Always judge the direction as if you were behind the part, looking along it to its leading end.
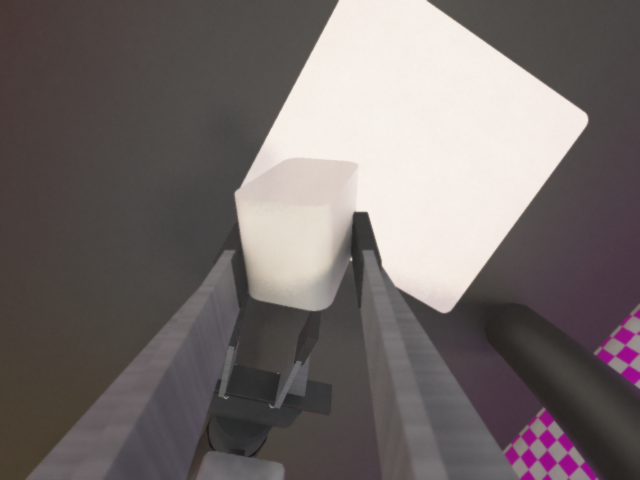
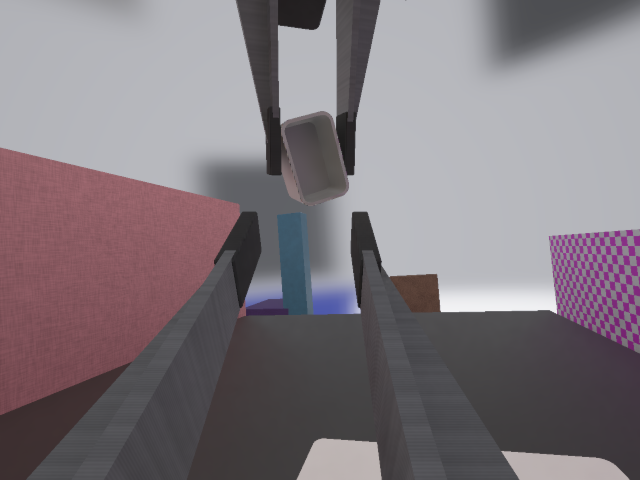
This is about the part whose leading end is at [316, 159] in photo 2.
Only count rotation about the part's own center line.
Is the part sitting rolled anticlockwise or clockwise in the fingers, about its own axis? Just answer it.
clockwise

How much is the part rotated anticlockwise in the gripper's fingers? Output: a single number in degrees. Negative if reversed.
-16
